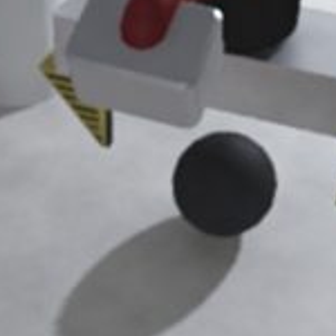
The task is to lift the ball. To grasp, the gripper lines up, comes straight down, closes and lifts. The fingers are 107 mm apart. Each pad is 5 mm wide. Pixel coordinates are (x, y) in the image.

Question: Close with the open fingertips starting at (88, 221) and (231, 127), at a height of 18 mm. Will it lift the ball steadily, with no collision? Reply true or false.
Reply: false
